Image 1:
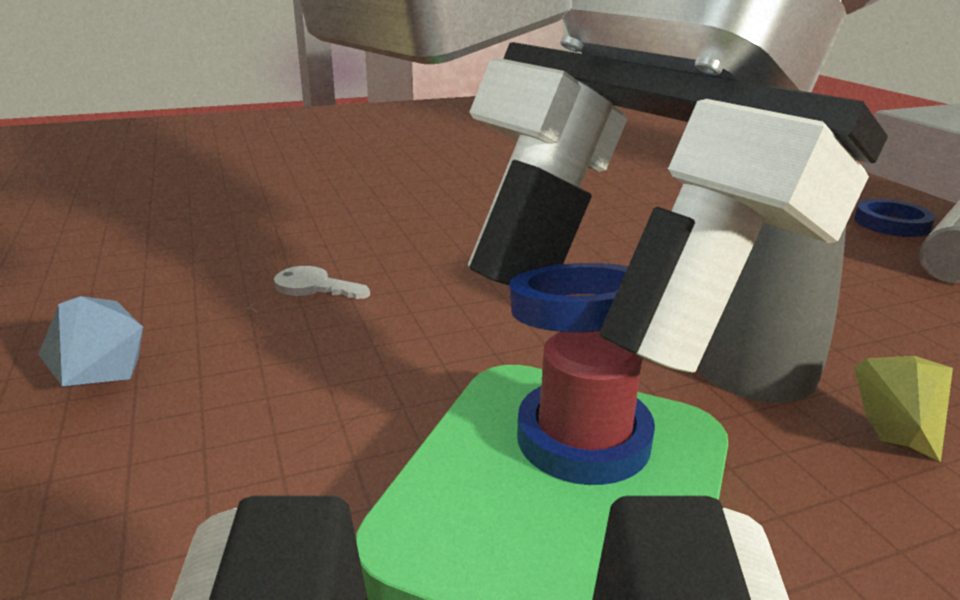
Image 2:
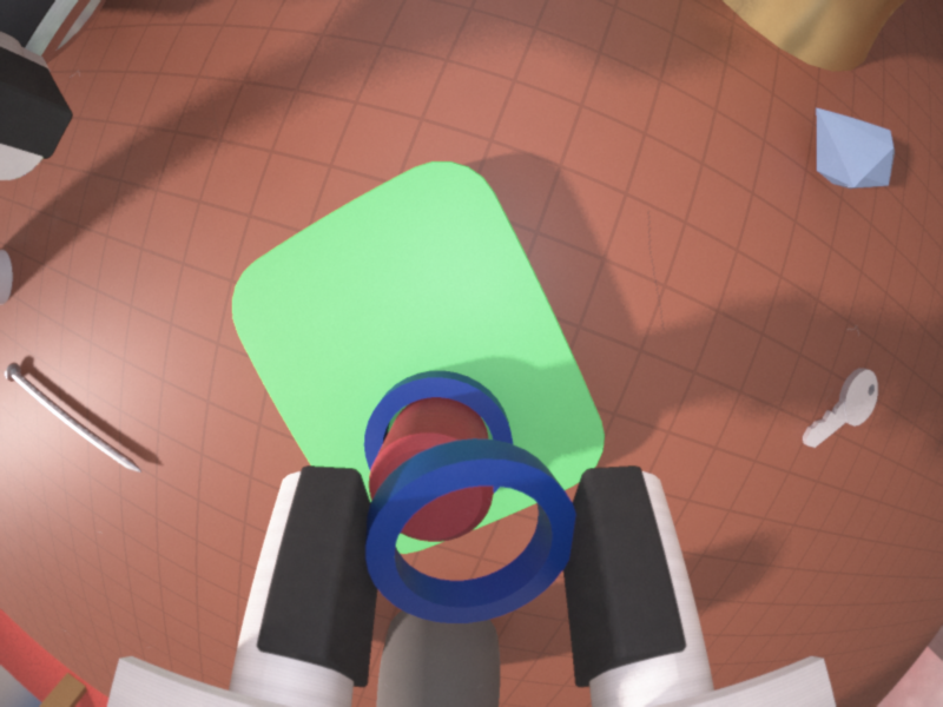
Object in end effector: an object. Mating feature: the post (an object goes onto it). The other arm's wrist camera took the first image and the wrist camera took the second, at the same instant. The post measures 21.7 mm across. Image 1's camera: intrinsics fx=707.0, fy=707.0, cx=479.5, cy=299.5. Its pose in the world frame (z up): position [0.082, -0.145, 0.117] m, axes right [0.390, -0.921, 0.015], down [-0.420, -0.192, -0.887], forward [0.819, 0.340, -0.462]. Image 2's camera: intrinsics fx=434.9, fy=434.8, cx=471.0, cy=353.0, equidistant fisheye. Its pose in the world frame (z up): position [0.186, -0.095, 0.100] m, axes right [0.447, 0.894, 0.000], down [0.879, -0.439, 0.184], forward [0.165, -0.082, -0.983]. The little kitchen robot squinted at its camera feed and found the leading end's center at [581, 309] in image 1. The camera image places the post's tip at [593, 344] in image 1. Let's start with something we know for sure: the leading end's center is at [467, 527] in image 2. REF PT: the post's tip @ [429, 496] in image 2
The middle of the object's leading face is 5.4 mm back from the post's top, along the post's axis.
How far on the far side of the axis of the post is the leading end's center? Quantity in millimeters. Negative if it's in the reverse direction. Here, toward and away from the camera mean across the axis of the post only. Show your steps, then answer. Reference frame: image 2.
Image 2: leading end at [467, 527], post at [429, 496]
Image 1: leading end at [581, 309], post at [593, 344]
Let g be the gap along the axis, d the offset away from image 2's camera, and s the offset to the right in image 2
s ≈ 6.6 mm
In image 2 it looks 3.8 mm out along the axis: 0.5 g + 0.86 d - 0.08 s = 3.8
In image 1 it looks 7.6 mm out along the axis: 0.86 g + 0.36 d + 0.35 s = 7.6
Solving: g = 5.3 mm, d = 1.9 mm
Answer: 1.9
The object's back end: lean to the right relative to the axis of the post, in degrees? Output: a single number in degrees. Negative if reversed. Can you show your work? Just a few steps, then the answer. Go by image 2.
Leading end at [467, 527]
10 mm back along its center line: [480, 567]
If it were straight, that would be at [466, 565]
The difference has a component of 14.4 px to the right
At about 7.21 px/mm, that's 14.4 / 7.21 = 2.0 mm
Its back end leans asin(2.0 / 10) = 12° that way, so its leading end points to the left
Answer: 12
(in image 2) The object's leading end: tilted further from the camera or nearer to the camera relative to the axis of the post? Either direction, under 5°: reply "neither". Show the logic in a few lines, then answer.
Leading end at [467, 527]
10 mm back along its center line: [480, 567]
If it were straight, that would be at [466, 565]
The difference has a component of 2.0 px further from the camera
At about 5.44 px/mm, that's 2.0 / 5.44 = 0.4 mm
Its back end leans asin(0.4 / 10) = 2° that way, so its leading end points nearer to the camera
Answer: neither
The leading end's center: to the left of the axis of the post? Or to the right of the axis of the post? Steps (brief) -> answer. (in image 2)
Leading end at [467, 527], post at [429, 496]
Gap along the axis ≈ 5.4 mm
Pushed straight on, it lands at [467, 509]
Its miss has a component of 39.3 px to the right
Scale that way ≈ 5.96 px/mm
Offset = 39.3 / 5.96 = 6.6 mm
Answer: Right
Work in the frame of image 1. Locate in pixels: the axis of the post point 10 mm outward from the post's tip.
[597, 304]
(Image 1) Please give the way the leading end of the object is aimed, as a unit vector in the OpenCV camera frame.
[0.07, 0.95, 0.29]
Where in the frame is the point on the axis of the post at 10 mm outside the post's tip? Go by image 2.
[423, 529]
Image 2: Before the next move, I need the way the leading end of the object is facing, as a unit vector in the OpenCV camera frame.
[-0.19, -0.24, 0.95]
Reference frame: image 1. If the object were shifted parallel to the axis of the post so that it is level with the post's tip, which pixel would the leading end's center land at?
[579, 329]
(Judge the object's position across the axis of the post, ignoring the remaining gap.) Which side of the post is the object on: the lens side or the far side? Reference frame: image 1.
the far side
